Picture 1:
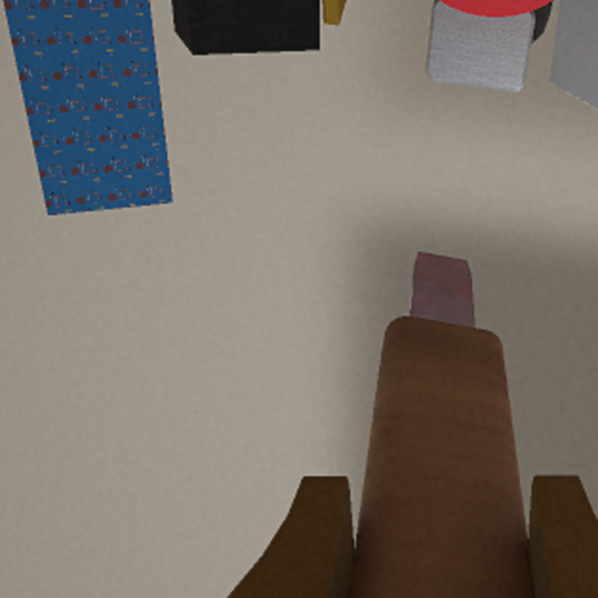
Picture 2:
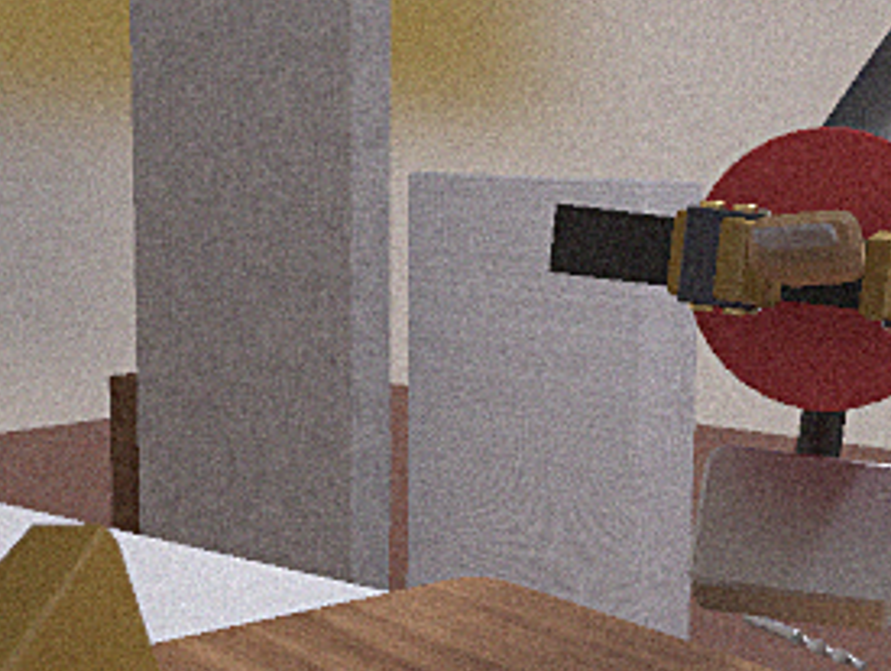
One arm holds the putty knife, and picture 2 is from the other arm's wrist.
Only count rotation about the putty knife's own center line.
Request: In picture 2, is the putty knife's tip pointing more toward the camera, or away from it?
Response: toward
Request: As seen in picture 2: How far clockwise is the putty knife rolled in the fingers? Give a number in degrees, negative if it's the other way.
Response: -11.5
